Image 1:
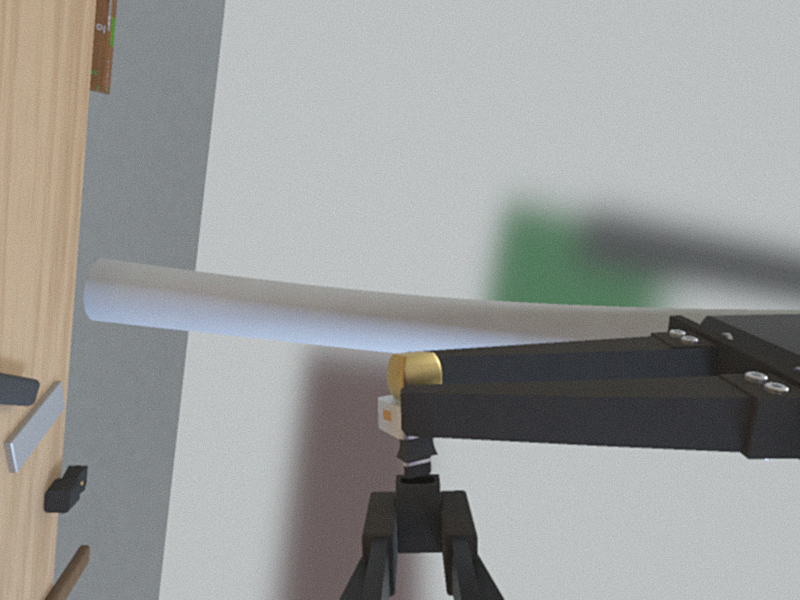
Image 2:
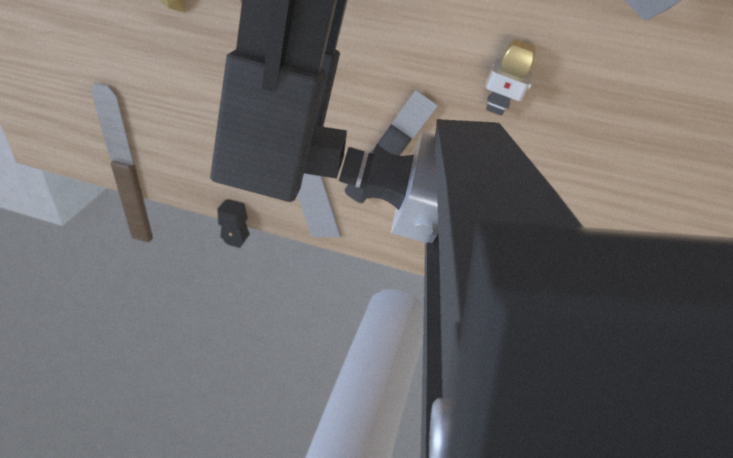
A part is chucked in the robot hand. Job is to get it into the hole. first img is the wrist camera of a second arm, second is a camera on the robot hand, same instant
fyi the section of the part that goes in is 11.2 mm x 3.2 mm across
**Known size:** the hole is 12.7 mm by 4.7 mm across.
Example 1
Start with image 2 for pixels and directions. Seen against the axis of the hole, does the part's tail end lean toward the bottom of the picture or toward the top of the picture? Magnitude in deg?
down, 8°
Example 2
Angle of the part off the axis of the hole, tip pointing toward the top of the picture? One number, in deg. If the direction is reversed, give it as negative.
8
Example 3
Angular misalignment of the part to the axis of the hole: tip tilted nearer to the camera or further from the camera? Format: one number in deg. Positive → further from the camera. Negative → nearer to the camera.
-4
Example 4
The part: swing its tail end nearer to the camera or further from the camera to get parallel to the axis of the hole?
nearer
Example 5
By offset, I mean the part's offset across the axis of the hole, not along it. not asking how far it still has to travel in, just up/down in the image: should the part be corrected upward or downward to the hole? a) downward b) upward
b
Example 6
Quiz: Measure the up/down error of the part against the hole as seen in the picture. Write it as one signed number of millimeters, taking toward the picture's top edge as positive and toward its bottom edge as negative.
-2.5 mm
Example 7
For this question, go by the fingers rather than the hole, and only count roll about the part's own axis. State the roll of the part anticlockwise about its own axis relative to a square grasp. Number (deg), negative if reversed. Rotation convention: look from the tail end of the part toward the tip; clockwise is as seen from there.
30
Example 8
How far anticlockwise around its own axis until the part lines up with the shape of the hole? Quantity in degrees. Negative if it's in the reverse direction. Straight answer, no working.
-30
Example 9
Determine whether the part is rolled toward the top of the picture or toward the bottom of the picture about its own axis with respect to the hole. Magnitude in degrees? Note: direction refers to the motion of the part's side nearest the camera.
down, 30°
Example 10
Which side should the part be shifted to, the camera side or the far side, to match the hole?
The camera side, 0.8 mm.
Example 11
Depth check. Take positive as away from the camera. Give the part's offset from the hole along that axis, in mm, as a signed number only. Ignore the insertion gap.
+0.8
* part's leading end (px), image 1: (418, 474)
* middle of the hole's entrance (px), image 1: (417, 480)
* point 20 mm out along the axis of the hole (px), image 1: (416, 427)
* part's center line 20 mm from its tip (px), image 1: (415, 420)
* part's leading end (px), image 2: (343, 163)
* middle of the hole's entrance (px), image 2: (342, 153)
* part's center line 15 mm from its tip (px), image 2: (398, 179)
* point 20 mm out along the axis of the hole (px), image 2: (418, 165)
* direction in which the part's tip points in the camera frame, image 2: [-0.96, -0.28, -0.07]
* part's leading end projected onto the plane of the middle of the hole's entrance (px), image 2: (341, 163)
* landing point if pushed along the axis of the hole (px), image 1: (418, 476)
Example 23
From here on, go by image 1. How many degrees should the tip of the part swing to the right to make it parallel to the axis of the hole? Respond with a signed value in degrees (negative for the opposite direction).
-1
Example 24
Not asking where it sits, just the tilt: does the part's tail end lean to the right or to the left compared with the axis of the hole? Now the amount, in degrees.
left, 1°
